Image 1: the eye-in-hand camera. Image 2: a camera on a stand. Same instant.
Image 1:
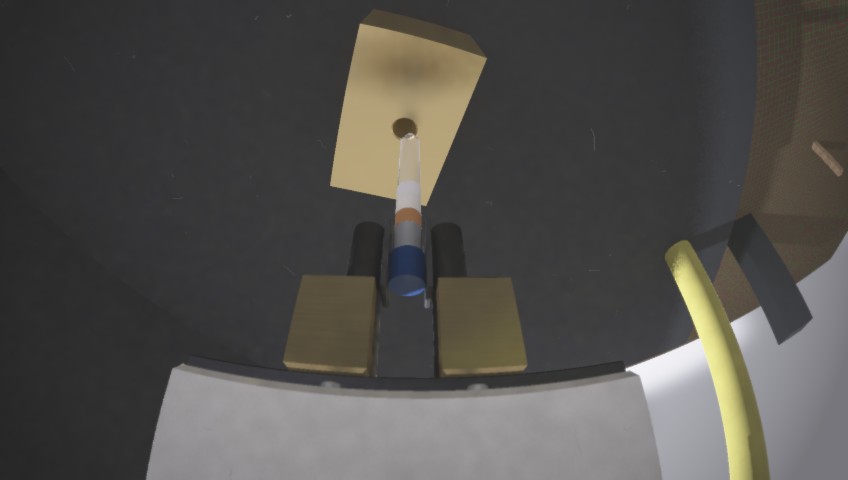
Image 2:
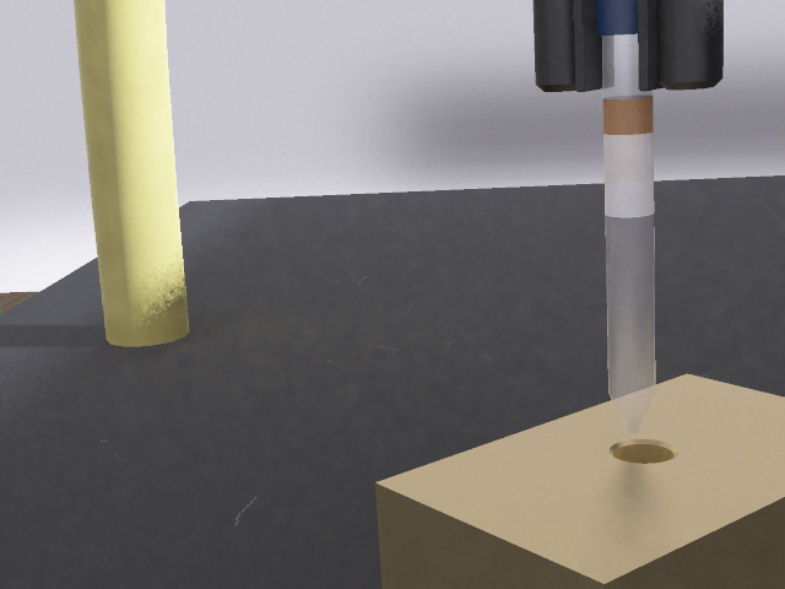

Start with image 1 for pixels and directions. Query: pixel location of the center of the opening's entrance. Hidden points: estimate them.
(404, 129)
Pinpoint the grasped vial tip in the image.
(410, 134)
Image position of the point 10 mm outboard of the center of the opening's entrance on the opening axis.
(403, 138)
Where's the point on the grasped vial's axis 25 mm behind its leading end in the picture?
(409, 159)
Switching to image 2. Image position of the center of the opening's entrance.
(643, 451)
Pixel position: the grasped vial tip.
(632, 431)
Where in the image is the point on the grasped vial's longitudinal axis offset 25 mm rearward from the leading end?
(630, 323)
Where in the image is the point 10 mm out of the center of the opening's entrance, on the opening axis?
(643, 408)
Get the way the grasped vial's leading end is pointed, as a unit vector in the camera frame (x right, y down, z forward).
[0.06, 0.97, 0.22]
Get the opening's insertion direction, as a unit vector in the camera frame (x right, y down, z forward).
[0.06, 0.97, 0.23]
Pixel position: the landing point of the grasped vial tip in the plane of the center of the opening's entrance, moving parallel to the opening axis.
(632, 446)
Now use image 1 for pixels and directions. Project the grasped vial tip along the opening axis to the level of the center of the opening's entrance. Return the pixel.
(410, 131)
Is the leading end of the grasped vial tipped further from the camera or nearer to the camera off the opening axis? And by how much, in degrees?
0.0°
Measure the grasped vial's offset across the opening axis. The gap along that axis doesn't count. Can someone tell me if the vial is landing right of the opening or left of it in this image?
It's landing right of it.
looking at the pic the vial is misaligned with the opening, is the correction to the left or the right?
to the left
